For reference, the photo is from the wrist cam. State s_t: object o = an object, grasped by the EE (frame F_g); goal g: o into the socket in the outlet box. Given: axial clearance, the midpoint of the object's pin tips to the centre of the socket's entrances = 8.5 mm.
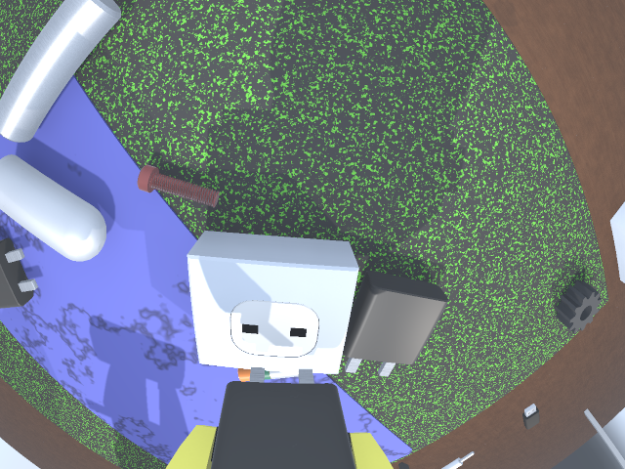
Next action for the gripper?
Tilt the object's back end 6 degrees away from the viewer, pivoting on its tip. Move the object 4.6 mm to the left and 17.1 mm toward the viewer. Then push it straight in.

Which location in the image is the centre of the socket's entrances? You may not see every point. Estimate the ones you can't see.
(274, 331)

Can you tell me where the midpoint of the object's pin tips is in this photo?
(281, 370)

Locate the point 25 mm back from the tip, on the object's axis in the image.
(281, 409)

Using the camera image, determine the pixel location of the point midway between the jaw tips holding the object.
(283, 435)

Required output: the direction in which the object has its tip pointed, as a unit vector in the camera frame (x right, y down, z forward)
[-0.08, -0.27, 0.96]

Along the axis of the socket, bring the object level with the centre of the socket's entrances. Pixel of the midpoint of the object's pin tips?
(282, 358)

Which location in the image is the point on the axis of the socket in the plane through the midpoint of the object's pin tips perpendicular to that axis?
(273, 343)
